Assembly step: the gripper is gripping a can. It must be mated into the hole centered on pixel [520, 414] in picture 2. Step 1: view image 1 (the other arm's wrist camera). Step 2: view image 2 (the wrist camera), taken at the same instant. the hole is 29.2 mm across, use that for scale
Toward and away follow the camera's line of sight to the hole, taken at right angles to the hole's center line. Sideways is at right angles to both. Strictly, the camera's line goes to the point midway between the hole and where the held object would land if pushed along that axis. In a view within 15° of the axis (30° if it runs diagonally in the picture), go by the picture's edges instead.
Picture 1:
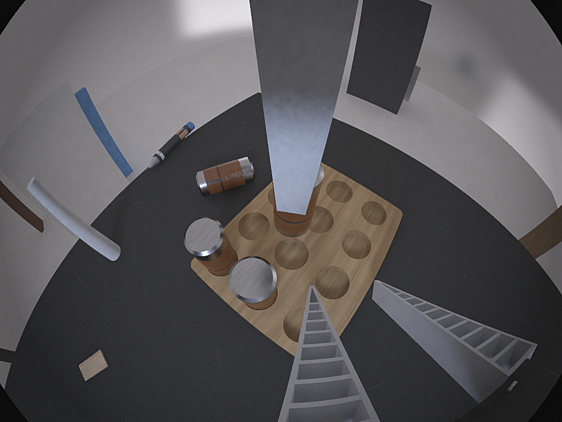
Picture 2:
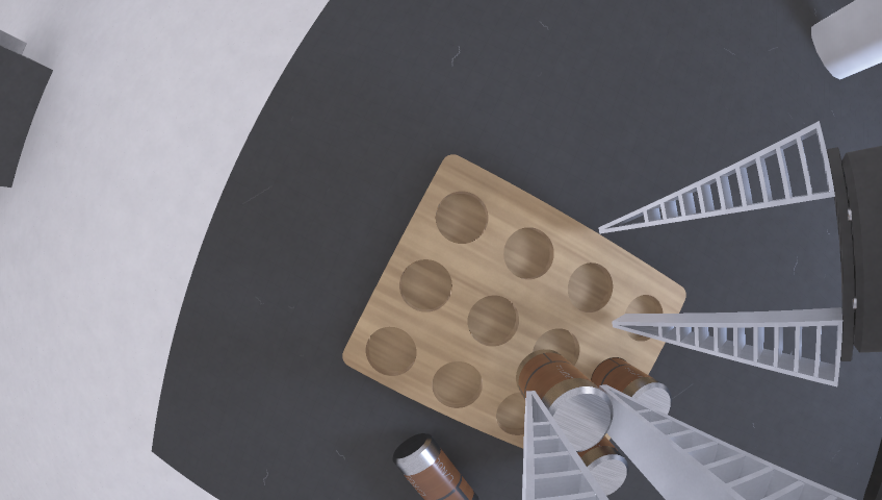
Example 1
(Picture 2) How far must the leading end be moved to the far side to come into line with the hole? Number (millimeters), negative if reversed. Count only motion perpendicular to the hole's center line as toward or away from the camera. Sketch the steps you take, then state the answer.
Picture 2: leading end at (541, 374), hole at (520, 414)
Picture 1: leading end at (292, 222), hole at (253, 225)
Let g be the gap along the axis, d the offset away from picture 2's camera, and s the offset to the right in picture 2
s ≈ 21.4 mm
In picture 2 it looks -13.6 mm out along the axis: 0.46 g + 0.88 d - 0.09 s = -13.6
In picture 1 it looks -3.2 mm out along the axis: 0.48 g - 0.11 d - 0.87 s = -3.2
Solving: g = 26.0 mm, d = -26.8 mm
Answer: 26.8
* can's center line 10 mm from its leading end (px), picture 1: (292, 215)
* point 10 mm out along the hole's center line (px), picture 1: (252, 220)
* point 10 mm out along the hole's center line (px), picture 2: (523, 421)
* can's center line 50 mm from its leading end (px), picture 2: (573, 413)
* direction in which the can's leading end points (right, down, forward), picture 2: [0.00, 0.00, 1.00]
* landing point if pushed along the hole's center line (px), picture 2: (530, 360)
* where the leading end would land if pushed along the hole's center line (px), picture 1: (290, 236)
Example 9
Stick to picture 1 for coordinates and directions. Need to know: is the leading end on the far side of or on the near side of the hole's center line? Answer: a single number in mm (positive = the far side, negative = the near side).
-12.4
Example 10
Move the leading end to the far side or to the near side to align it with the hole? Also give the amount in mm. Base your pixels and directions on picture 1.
far side, 12.4 mm
